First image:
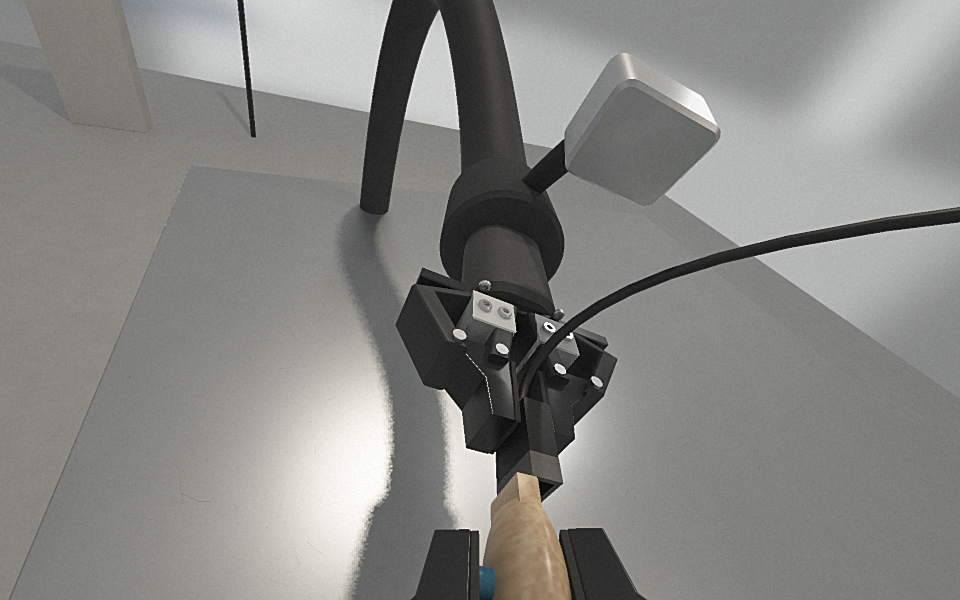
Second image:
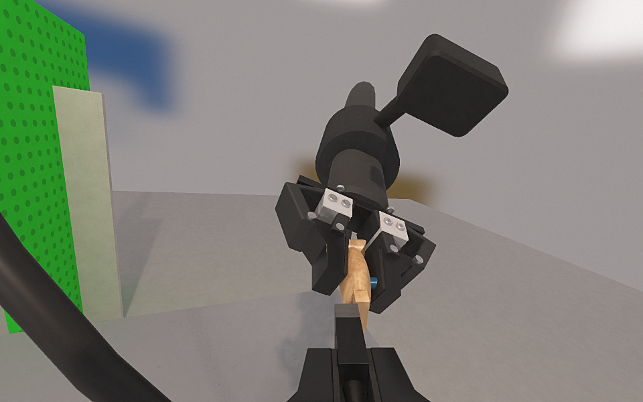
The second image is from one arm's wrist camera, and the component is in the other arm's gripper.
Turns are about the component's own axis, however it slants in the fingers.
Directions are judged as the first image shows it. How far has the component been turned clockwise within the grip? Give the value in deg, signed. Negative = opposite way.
+22.4
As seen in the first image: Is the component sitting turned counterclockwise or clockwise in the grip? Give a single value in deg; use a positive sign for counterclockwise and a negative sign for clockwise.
-22.4
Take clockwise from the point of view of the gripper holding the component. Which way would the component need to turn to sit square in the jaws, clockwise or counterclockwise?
Counterclockwise
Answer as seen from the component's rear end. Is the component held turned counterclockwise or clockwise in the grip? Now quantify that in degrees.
Clockwise, 22.4°
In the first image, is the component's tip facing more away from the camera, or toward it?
Away
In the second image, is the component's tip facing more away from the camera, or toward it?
Toward
